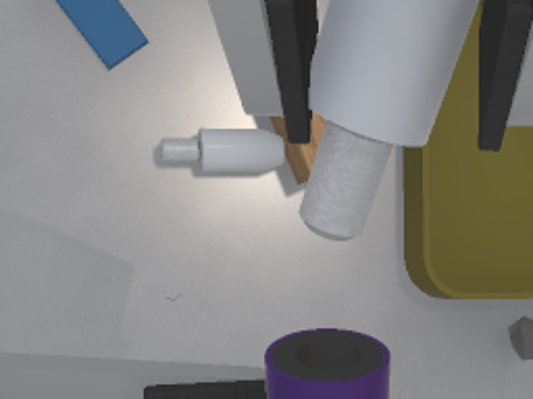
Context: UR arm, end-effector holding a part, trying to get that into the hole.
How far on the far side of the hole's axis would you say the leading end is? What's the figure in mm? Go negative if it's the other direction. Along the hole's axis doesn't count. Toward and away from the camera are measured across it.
1.7
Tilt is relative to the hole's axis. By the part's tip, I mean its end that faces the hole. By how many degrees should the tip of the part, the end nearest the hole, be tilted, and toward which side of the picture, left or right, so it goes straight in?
17° to the right
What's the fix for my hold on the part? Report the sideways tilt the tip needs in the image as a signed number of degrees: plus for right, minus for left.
17°
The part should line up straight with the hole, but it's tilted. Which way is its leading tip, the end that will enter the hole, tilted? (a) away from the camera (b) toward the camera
a
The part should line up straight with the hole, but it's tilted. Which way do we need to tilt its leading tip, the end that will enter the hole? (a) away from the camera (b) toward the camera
b
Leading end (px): [327, 230]
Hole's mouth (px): [327, 354]
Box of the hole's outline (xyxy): [294, 340, 361, 370]
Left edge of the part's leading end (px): [305, 223]
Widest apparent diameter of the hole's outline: 67 px
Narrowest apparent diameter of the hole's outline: 30 px
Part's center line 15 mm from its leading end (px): [367, 110]
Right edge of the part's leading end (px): [350, 237]
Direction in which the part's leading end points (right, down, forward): [-0.33, 0.82, 0.48]
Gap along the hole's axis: 16.0 mm
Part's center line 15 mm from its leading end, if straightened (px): [328, 102]
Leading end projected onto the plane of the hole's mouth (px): [327, 348]
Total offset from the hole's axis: 1.7 mm
